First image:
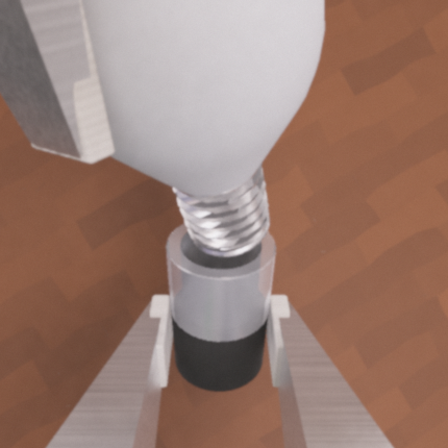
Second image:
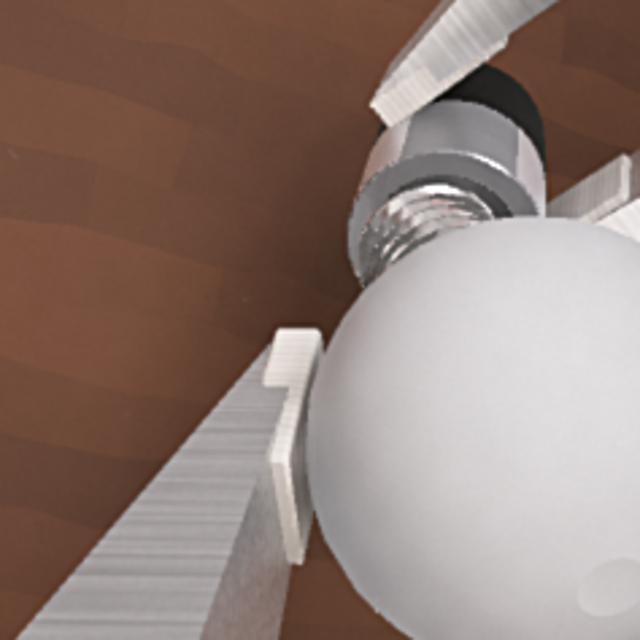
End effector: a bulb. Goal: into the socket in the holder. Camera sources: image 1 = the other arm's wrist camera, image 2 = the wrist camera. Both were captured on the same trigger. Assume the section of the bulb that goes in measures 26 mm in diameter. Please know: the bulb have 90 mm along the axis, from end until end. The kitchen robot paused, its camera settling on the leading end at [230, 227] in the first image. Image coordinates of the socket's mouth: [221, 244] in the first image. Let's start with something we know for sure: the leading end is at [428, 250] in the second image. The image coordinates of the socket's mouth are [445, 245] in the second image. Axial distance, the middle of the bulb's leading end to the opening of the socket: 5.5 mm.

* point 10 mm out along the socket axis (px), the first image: [221, 217]
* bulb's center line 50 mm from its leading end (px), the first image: [191, 77]
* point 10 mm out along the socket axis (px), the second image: [441, 269]
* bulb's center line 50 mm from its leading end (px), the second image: [511, 402]
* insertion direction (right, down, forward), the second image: [0.03, -0.51, 0.86]
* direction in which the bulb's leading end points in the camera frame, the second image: [-0.28, -0.51, 0.81]
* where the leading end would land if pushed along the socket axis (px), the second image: [430, 237]
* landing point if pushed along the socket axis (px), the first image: [229, 242]
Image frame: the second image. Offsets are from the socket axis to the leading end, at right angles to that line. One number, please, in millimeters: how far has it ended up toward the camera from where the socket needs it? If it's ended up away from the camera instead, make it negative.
+0.9 mm
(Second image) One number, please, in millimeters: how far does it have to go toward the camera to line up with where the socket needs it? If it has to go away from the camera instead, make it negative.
-0.9 mm
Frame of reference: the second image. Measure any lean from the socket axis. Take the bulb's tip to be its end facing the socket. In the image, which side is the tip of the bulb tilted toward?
Left
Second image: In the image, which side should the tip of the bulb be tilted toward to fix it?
Right
